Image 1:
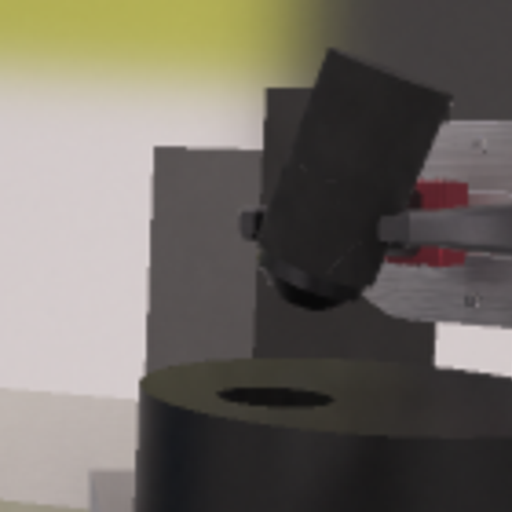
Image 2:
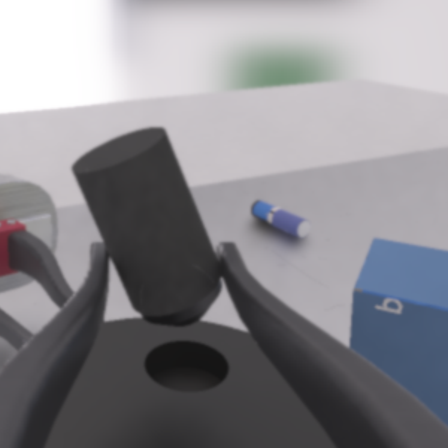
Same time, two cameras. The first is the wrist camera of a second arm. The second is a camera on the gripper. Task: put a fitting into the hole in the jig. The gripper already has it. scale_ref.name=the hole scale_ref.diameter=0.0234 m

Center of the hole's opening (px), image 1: (275, 396)
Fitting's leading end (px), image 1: (299, 299)
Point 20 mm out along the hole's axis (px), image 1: (280, 296)
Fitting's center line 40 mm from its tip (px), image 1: (374, 111)
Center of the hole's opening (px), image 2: (186, 364)
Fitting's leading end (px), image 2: (188, 313)
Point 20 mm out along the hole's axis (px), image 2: (186, 298)
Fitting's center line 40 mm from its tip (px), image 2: (130, 177)
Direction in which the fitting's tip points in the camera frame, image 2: [0.38, 0.91, 0.18]
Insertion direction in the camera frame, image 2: [0.01, 0.98, 0.19]
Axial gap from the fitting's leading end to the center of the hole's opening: 19 mm
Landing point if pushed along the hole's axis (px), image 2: (187, 379)
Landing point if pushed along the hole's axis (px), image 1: (294, 393)

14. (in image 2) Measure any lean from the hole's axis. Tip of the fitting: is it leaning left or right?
Right.

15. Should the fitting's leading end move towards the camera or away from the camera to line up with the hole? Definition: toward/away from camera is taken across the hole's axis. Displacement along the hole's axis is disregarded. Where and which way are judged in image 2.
Away

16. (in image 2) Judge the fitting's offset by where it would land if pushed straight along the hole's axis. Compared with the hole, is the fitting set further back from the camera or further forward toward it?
Further forward

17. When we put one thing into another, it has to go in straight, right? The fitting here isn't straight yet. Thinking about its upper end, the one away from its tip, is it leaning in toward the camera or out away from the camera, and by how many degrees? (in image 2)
In toward the camera, 3 degrees.

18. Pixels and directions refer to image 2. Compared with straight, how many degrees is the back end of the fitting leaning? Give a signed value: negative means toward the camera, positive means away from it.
-3°

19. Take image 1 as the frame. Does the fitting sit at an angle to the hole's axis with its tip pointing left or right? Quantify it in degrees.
Left, 18°

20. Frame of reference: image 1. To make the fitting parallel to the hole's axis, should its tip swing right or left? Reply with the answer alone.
Right

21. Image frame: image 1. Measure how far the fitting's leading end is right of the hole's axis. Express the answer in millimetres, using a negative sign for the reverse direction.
4

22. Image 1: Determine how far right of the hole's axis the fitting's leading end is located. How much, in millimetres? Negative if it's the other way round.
4
